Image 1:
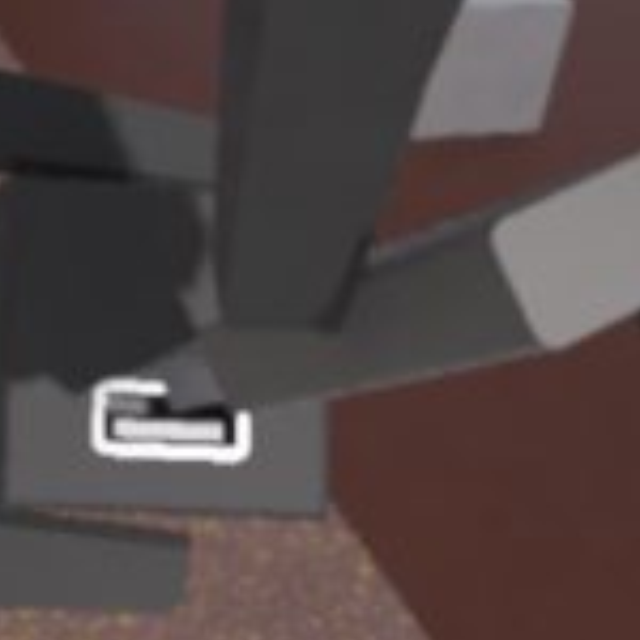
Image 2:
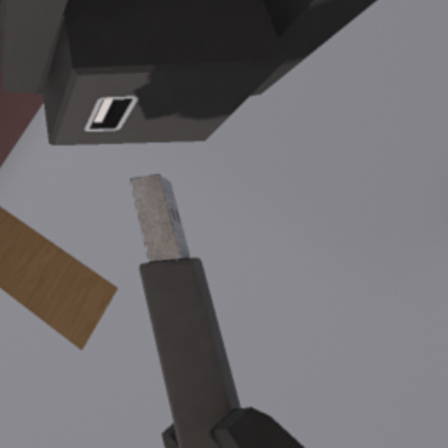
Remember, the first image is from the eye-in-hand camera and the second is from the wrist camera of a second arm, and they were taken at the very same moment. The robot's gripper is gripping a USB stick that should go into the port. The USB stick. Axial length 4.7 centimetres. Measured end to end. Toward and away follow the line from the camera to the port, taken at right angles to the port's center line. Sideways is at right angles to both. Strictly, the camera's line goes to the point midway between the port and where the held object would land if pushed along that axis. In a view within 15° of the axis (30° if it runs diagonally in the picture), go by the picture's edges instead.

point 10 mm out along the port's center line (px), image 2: (120, 172)
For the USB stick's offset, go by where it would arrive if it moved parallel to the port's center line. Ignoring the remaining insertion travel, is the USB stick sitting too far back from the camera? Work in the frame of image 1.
Yes.
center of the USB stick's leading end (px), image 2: (150, 179)
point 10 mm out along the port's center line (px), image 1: (205, 416)
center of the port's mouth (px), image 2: (109, 114)
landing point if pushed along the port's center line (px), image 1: (184, 367)
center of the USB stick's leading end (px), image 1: (222, 358)
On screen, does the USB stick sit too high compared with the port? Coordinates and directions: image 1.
Yes
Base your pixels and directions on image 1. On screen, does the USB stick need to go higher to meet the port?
No
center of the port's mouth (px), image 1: (171, 420)
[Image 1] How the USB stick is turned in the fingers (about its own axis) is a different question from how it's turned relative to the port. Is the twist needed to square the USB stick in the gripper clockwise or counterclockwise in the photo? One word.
clockwise
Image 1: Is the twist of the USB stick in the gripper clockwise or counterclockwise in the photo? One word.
counterclockwise
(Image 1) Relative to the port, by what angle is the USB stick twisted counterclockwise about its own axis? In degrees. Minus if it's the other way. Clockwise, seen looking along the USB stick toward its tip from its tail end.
26
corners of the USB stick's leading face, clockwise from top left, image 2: (128, 178), (160, 173), (170, 180), (142, 185)
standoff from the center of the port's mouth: 10.9 mm
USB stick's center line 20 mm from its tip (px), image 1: (353, 319)
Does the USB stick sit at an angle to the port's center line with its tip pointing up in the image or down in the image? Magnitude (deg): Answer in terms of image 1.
3° down
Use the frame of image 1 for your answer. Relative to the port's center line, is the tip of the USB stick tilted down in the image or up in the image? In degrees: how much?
3° down
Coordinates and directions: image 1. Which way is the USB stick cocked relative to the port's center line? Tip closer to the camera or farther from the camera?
closer
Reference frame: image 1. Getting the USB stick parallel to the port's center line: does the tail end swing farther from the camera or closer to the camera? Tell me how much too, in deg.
9° closer
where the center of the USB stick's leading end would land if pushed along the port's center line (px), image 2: (136, 116)
